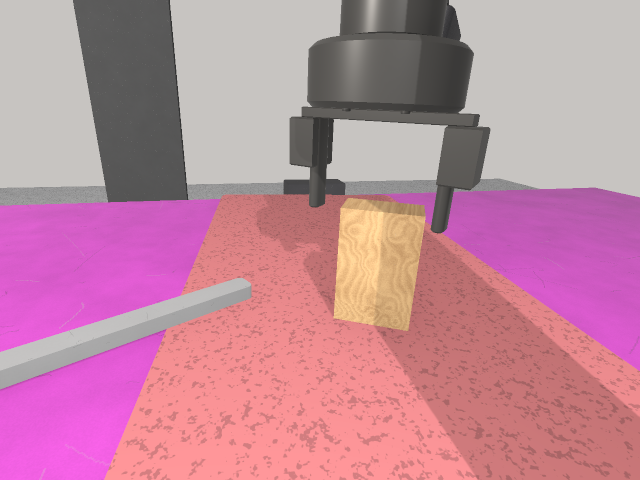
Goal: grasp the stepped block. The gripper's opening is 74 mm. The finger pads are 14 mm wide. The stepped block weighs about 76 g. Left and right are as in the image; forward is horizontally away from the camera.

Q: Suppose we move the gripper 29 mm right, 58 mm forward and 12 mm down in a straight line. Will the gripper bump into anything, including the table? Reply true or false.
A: false
